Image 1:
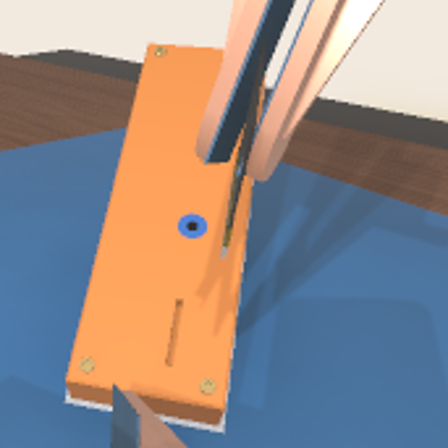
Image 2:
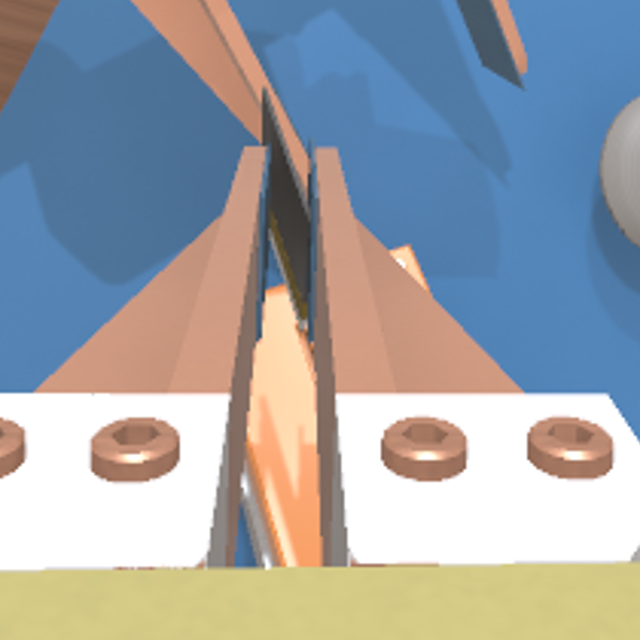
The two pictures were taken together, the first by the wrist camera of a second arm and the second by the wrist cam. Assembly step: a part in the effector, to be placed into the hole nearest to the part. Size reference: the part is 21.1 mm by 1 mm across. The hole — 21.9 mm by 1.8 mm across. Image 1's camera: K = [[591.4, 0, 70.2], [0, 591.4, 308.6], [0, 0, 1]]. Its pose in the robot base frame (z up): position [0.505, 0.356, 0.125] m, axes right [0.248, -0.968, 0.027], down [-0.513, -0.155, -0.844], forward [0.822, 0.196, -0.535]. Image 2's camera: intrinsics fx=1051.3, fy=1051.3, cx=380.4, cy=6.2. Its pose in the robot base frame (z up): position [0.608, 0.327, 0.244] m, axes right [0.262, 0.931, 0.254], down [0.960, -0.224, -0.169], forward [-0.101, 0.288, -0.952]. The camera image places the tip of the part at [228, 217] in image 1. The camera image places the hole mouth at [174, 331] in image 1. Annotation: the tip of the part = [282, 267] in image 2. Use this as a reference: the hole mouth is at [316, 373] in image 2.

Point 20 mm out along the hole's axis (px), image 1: [178, 300]
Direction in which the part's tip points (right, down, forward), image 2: [-0.09, 0.62, 0.78]
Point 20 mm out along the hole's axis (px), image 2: [320, 332]
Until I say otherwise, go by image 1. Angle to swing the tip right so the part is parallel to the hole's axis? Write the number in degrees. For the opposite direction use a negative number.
0
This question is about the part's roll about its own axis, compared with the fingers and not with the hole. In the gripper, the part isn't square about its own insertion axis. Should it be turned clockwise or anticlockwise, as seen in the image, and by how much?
clockwise, 19°
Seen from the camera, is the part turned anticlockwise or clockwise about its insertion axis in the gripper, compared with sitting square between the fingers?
Anticlockwise
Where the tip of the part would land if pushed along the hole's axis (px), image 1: [204, 328]
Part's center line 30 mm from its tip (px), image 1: [253, 106]
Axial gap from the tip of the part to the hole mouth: 56.2 mm
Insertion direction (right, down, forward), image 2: [-0.08, 0.65, 0.76]
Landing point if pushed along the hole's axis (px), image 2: [280, 398]
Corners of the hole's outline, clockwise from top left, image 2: [295, 325], [304, 322], [339, 423], [330, 427]
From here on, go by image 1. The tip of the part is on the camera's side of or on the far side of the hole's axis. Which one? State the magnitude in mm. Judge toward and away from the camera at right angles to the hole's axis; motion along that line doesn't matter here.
Far side, 2.5 mm
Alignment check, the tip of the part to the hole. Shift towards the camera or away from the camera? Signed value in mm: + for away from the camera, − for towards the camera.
-2.5
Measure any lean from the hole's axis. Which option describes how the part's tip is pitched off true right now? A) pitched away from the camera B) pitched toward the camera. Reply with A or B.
B
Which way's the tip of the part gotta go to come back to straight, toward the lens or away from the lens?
Away
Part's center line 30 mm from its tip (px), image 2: [286, 173]
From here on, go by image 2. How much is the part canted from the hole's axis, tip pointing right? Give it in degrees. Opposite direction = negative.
-1
